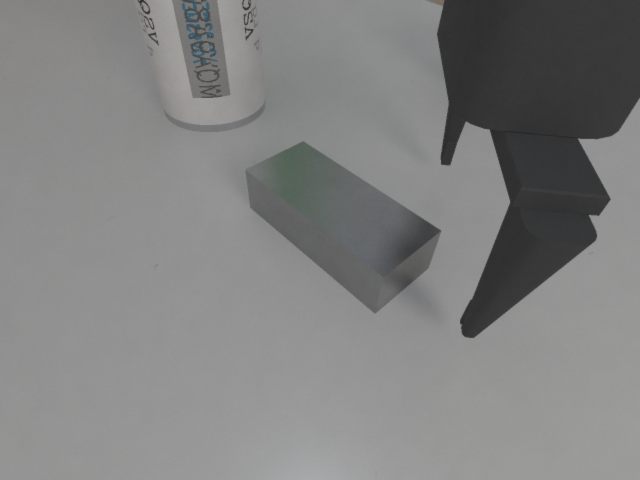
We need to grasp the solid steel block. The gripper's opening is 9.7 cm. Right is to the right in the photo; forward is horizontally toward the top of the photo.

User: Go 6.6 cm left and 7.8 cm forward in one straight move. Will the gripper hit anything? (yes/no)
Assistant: yes
